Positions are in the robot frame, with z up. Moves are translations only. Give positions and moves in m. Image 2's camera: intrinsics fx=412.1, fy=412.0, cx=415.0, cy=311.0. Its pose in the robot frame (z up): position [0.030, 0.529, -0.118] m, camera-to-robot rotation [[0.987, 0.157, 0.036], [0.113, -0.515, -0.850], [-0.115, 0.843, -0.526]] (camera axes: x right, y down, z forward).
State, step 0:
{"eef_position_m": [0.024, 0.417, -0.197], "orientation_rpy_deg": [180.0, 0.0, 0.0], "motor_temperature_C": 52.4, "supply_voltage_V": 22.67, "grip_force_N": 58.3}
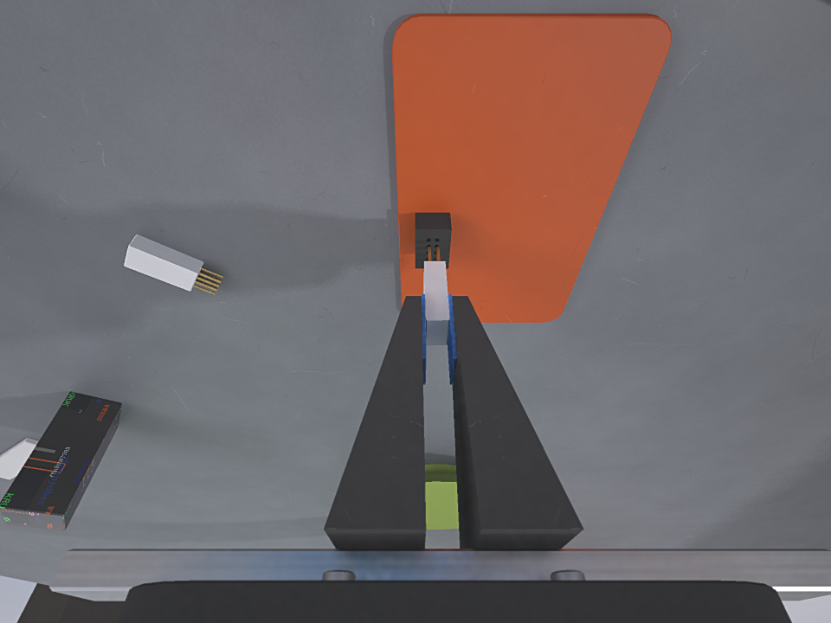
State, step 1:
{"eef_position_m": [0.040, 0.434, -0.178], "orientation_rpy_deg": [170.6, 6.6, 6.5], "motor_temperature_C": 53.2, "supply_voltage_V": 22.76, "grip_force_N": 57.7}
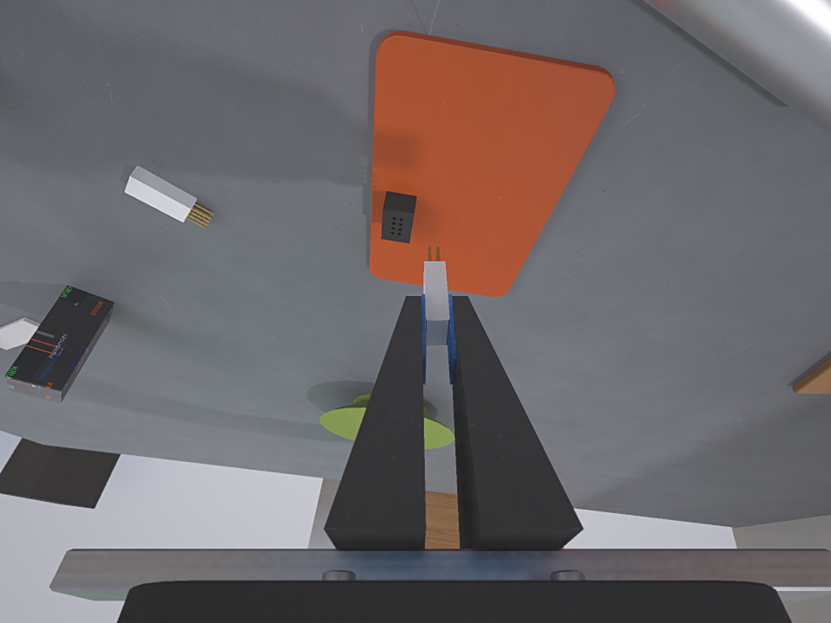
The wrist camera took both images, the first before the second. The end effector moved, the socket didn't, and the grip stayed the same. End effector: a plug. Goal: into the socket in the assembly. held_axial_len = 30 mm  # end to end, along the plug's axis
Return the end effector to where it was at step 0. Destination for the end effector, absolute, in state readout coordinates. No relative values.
[0.024, 0.417, -0.197]

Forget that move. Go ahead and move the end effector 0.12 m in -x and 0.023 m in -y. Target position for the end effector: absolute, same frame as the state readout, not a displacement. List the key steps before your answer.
Now at [0.040, 0.434, -0.178]
Move by [-0.120, -0.023, 0.000]
x: 0.040 - 0.120 = -0.080
y: 0.434 - 0.023 = 0.411
z: -0.178 + 0.000 = -0.178
Final answer: [-0.080, 0.411, -0.178]
